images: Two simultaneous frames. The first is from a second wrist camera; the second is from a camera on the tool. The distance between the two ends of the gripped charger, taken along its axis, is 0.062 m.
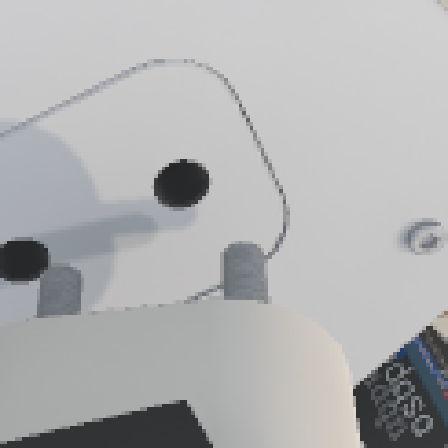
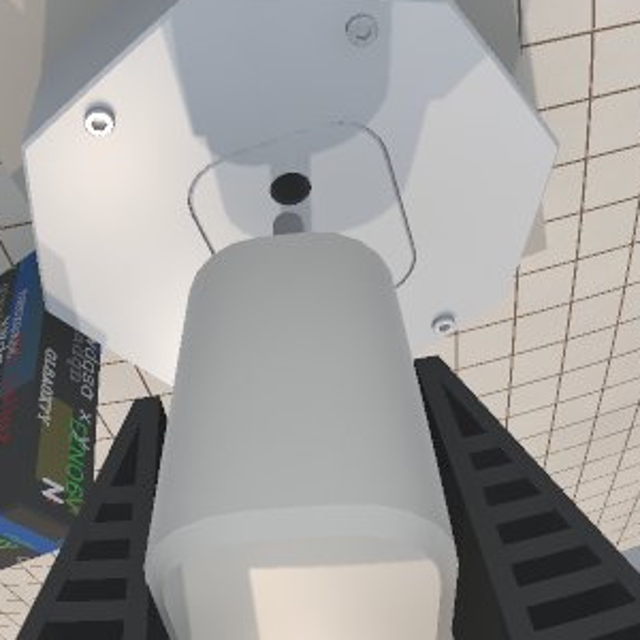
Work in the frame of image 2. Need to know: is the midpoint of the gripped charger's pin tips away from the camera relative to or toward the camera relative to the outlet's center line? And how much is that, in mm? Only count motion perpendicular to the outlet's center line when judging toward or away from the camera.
Away, 3.7 mm

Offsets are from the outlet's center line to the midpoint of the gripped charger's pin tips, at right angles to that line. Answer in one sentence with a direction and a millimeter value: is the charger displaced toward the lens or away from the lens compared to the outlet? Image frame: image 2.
It is displaced 3.7 mm away from the lens.

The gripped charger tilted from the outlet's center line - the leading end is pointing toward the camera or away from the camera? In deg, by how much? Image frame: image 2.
Away, 13°

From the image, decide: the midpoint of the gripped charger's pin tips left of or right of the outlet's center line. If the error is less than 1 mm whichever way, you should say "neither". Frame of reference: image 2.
Left

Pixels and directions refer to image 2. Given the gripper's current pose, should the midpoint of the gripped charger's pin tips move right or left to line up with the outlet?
Right

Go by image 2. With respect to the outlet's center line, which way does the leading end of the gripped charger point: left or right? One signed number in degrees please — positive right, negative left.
4

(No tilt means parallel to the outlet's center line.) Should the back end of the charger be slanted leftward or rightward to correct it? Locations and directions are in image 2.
It should be slanted rightward.

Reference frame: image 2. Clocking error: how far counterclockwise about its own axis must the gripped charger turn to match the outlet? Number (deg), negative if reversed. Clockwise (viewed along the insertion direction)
12

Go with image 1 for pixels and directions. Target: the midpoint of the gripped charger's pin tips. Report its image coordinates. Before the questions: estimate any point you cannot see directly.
(151, 264)

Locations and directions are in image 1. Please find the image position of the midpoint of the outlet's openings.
(100, 223)

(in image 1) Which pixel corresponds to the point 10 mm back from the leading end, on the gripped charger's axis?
(148, 339)

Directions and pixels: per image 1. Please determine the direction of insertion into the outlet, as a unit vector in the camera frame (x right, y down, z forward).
[-0.10, -0.51, 0.86]

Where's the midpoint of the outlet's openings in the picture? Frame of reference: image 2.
(308, 234)

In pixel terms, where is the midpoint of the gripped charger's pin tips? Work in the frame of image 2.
(294, 278)

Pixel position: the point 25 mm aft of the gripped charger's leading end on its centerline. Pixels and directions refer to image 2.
(299, 386)

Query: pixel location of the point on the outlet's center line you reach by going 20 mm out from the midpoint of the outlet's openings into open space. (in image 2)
(330, 332)

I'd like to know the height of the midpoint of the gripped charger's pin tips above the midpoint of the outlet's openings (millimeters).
4.9 mm

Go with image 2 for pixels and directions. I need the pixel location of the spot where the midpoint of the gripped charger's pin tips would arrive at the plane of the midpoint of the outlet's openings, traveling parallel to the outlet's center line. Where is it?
(290, 255)

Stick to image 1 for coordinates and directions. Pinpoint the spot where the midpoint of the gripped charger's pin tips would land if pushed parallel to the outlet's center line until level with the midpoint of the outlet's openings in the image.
(142, 236)

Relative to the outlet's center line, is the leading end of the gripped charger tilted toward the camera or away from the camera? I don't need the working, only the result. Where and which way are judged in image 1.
Toward

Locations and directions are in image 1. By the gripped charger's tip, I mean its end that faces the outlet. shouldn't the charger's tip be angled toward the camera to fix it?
no
